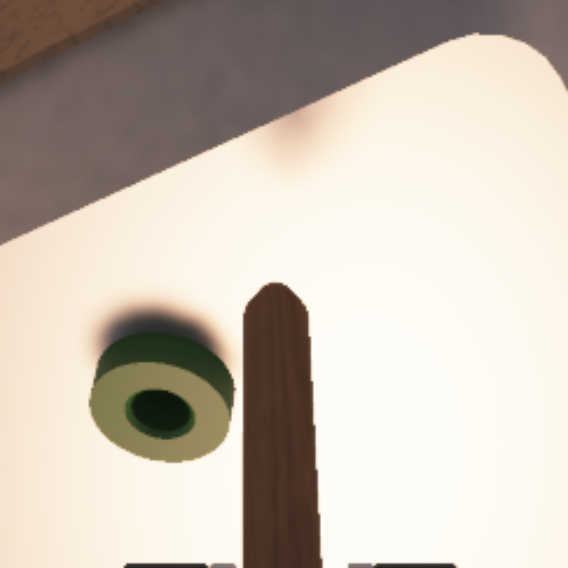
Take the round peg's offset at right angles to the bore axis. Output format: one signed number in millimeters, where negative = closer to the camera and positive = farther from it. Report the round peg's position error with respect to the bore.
-21
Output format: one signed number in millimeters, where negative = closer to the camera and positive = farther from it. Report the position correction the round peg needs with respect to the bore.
21
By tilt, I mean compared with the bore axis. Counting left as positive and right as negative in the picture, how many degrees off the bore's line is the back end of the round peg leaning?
-5°
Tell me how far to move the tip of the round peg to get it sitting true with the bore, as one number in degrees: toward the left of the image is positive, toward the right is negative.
-5°
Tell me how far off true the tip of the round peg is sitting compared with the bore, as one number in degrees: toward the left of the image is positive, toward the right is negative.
5°
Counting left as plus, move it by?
8 mm
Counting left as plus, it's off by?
-8 mm
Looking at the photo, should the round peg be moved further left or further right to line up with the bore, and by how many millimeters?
Further left, 8 mm
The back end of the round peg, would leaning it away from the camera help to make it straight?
Yes
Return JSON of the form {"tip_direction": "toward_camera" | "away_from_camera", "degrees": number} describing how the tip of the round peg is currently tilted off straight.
{"tip_direction": "away_from_camera", "degrees": 10}
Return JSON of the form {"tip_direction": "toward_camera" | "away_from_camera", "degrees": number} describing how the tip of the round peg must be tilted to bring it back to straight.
{"tip_direction": "toward_camera", "degrees": 10}
